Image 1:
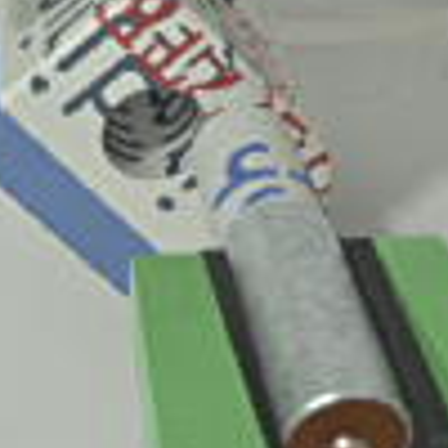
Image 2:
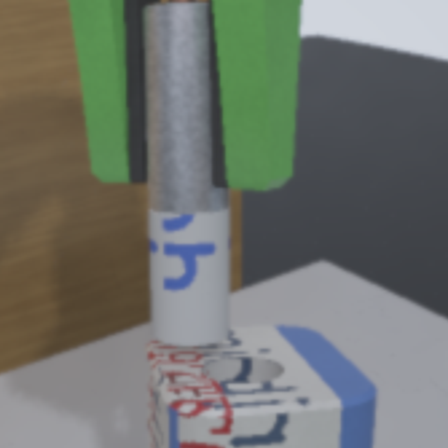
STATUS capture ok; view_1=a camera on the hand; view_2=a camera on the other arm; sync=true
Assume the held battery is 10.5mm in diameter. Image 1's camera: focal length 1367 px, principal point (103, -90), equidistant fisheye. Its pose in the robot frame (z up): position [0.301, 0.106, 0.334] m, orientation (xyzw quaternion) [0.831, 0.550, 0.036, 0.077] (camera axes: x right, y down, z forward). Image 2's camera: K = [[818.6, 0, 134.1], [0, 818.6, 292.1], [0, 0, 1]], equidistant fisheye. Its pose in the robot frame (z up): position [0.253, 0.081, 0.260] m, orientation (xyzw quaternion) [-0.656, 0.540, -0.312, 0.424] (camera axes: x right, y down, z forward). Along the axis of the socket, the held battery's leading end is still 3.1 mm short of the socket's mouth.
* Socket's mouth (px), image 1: (155, 134)
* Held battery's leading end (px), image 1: (241, 149)
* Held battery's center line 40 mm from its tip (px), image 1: (333, 412)
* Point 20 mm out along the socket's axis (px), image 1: (182, 246)
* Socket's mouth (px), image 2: (242, 369)
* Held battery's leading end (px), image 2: (190, 336)
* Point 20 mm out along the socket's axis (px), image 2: (243, 217)
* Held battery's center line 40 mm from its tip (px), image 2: (184, 35)
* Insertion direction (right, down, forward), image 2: [0.03, 0.97, 0.24]
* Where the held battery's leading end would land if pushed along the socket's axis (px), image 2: (191, 358)
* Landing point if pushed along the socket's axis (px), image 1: (236, 134)
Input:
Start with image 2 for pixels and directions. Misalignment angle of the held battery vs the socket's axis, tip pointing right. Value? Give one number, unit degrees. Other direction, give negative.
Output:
0
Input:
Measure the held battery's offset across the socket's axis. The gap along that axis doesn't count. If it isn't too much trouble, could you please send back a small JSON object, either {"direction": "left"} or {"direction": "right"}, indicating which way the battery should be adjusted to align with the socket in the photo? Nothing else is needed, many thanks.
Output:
{"direction": "right"}
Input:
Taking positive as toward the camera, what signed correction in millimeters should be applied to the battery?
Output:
+4.6 mm
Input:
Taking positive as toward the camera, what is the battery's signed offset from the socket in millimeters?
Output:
-4.6 mm
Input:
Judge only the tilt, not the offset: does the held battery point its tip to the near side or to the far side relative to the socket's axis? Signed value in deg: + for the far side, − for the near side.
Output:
0
